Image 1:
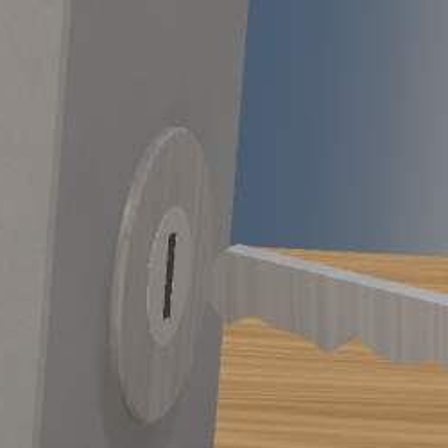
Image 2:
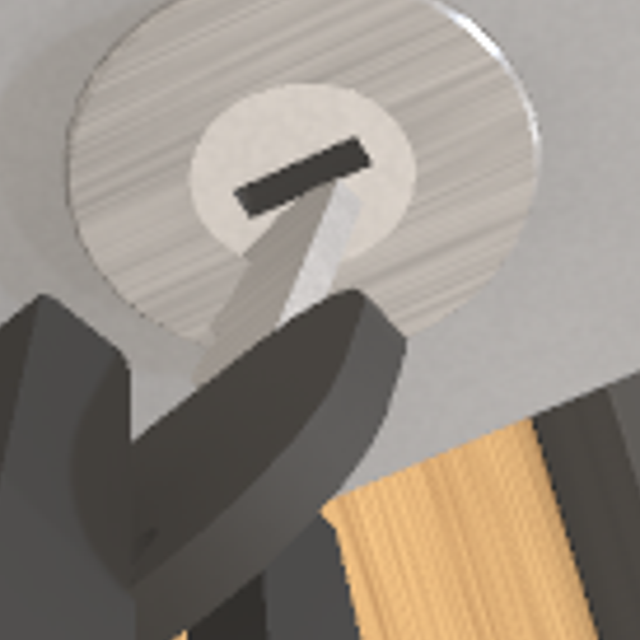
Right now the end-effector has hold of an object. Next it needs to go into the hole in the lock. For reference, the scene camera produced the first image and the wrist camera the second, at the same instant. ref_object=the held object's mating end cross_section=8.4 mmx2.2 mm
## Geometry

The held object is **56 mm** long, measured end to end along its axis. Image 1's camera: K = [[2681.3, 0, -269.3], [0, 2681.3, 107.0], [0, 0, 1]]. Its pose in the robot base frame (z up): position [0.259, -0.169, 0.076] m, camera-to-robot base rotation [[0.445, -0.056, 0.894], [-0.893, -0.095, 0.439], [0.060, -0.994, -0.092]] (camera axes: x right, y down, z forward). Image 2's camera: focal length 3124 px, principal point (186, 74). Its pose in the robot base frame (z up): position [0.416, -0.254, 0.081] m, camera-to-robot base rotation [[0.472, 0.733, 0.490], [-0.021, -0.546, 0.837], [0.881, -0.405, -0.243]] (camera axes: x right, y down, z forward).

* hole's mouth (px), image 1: (169, 276)
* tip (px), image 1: (208, 279)
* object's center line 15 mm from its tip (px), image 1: (334, 312)
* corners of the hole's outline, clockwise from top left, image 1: (168, 234), (176, 231), (169, 317), (162, 320)
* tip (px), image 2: (307, 214)
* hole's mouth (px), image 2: (302, 177)
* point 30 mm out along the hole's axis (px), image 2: (330, 486)
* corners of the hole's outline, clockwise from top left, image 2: (231, 190), (355, 134), (373, 164), (250, 219)
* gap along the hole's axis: 4.1 mm
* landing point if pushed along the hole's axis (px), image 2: (304, 176)
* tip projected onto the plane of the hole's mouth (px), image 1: (169, 274)
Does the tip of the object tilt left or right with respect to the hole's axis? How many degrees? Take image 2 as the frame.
right, 10°
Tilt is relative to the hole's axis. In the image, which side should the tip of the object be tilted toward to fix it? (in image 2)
Left
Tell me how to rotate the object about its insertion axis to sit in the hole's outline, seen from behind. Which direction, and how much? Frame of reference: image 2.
Clockwise, 16 degrees
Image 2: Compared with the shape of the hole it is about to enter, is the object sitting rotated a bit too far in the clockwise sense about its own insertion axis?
No
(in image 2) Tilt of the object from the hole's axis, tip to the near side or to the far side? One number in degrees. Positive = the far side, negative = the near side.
16
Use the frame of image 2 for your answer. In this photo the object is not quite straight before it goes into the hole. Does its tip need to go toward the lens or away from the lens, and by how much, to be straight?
Toward the lens, 16°
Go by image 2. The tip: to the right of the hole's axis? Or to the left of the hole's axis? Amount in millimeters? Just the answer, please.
right, 0.1 mm
